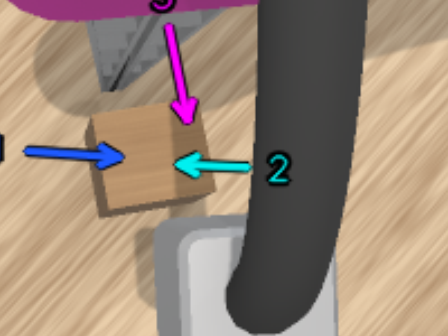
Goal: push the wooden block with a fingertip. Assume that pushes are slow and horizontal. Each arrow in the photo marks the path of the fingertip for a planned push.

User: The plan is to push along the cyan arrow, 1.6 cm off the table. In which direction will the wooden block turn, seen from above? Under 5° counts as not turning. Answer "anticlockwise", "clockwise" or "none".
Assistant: none
